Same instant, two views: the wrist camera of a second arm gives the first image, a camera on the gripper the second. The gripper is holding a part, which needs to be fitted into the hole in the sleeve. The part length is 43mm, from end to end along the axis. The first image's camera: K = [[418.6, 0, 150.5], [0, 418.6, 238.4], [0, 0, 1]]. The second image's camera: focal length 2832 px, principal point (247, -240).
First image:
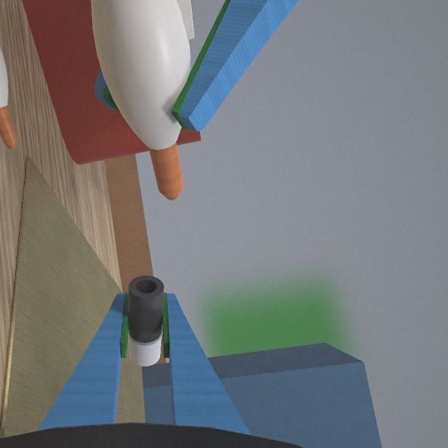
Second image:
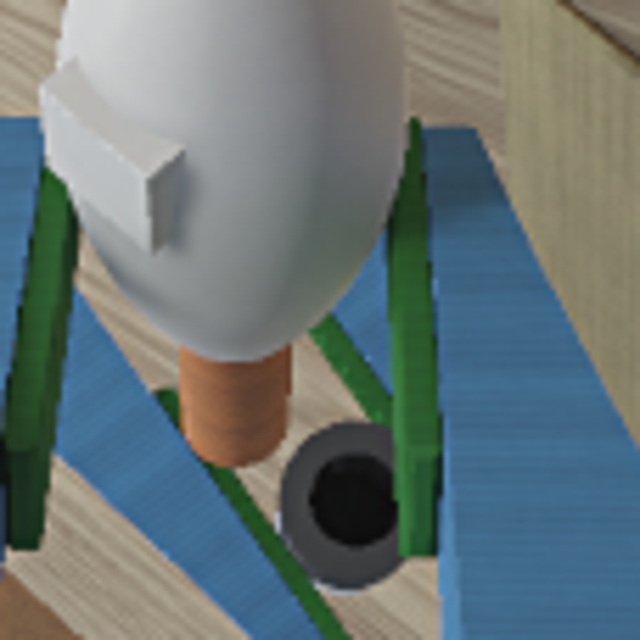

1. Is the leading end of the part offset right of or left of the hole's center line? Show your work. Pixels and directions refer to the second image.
Tip at (236, 442), hole at (356, 499)
Gap along the axis ≈ 26.1 mm
Pushed straight in, it lands at (239, 483)
Its miss has a component of 116.4 px left
Scale that way ≈ 18.74 px/mm
Offset = 116.4 / 18.74 = 6.2 mm
Final answer: left

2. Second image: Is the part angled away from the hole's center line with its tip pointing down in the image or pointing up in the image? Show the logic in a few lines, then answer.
Tip at (236, 442)
30 mm back along its center line: (232, 87)
If it were straight, that would be at (229, 368)
The difference has a component of 289.0 px up in the image
At about 27.93 px/mm, that's 289.0 / 27.93 = 10.3 mm
Its tail end leans asin(10.3 / 30) = 20° that way, so its tip points down in the image
Final answer: down
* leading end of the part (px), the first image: (172, 196)
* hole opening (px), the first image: (146, 286)
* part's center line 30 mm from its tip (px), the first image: (141, 41)
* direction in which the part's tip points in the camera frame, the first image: [0.18, 0.64, 0.75]
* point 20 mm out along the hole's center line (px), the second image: (370, 471)
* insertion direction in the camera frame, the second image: [0.00, 0.32, 0.95]
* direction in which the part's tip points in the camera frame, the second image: [0.00, 0.62, 0.78]
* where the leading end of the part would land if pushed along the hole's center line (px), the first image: (166, 299)
